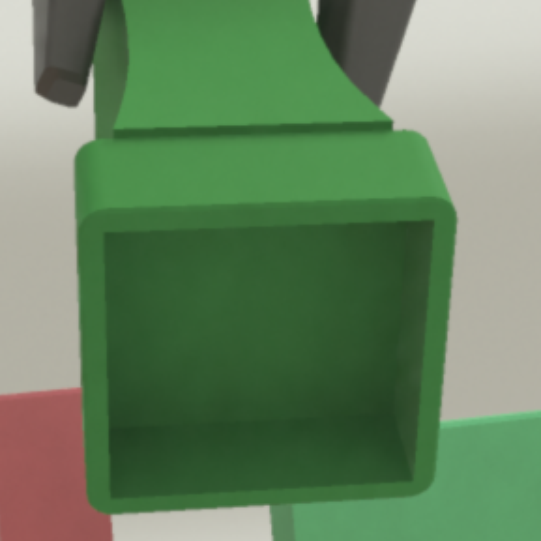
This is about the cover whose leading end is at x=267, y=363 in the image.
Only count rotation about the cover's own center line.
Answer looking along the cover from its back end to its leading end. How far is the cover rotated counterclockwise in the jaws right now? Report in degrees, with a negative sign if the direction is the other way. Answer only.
-19
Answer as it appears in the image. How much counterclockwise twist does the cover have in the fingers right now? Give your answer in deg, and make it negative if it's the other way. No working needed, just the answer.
19
